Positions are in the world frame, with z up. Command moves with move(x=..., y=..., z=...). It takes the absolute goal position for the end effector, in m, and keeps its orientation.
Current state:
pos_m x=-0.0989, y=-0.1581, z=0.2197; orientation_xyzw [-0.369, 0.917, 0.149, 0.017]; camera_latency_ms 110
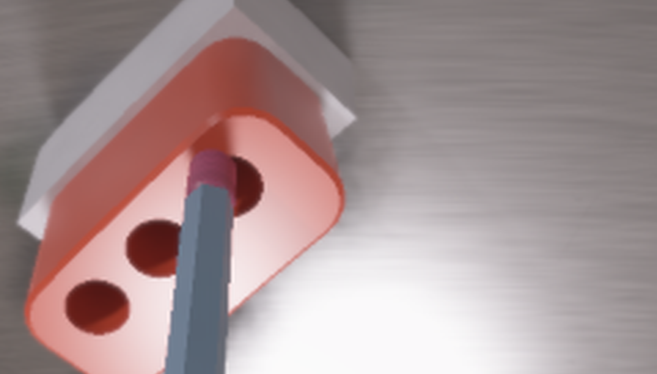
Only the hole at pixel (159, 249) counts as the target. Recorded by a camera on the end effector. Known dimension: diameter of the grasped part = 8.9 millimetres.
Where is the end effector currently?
x=-0.0989, y=-0.1581, z=0.2197
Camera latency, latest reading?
110 ms
